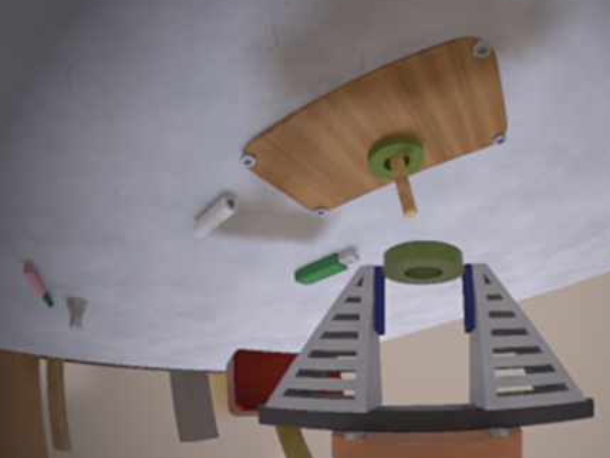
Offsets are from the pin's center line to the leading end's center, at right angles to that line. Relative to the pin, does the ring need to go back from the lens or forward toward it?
Back from the lens, 20.7 mm.
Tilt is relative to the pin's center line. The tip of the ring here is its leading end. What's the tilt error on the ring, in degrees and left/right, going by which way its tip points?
13° right
